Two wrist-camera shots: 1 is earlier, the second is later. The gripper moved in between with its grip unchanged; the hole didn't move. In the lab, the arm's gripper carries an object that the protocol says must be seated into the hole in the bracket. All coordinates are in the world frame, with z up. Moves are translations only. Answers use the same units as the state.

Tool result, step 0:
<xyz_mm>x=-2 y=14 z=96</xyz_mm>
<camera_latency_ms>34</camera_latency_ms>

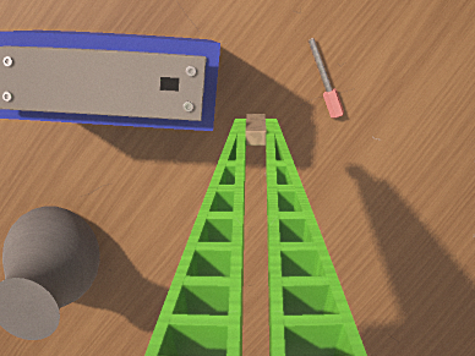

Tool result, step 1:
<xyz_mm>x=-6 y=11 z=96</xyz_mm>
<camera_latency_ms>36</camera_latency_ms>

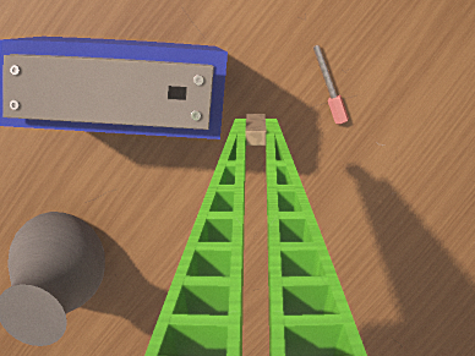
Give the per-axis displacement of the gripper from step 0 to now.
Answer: x=-4 y=-3 z=0
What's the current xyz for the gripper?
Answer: x=-6 y=11 z=96
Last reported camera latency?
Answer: 36 ms
